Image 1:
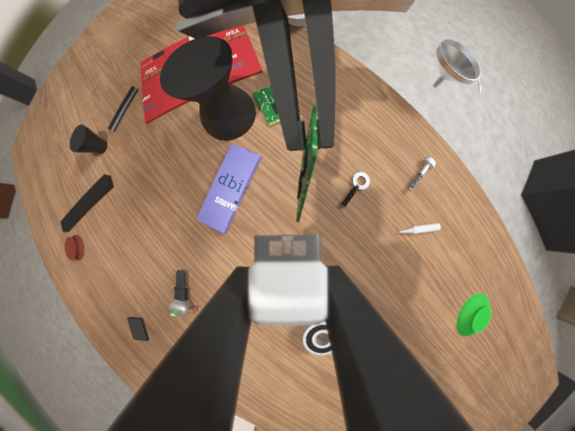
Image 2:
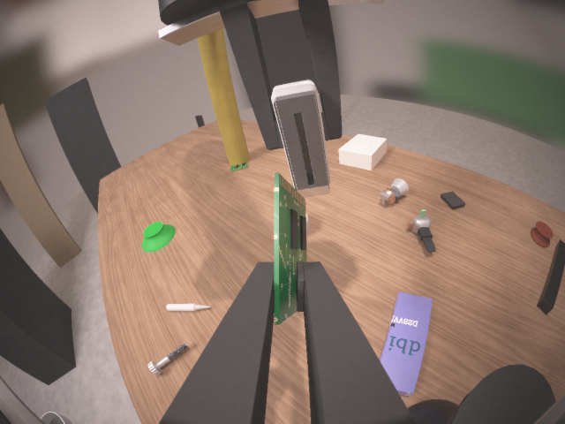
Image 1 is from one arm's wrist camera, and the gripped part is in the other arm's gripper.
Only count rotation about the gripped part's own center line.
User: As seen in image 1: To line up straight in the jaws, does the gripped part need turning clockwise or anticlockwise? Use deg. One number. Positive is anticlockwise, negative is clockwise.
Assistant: +18

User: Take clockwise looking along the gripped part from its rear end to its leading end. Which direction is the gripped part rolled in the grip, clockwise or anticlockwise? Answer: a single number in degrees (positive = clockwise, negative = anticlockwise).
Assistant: -18
